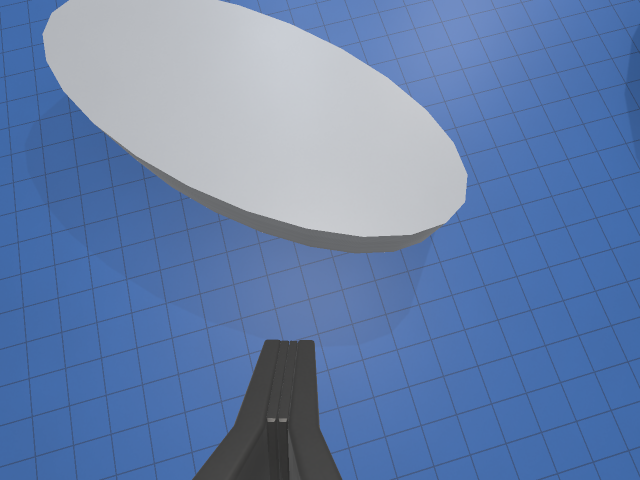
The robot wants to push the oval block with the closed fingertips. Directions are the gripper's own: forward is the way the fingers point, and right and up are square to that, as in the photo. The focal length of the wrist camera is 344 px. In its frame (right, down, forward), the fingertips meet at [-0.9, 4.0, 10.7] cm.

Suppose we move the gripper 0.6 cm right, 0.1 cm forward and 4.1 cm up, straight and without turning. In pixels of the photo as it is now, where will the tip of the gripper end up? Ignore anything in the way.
[310, 243]

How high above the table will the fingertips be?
4.5 cm

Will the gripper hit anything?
No.

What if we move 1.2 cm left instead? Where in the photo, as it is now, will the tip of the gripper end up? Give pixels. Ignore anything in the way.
[253, 368]

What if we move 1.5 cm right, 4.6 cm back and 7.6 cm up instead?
[375, 101]

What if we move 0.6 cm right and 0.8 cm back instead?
[308, 387]

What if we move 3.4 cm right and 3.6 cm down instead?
[389, 454]

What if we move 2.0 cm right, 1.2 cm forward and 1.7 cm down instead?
[350, 383]
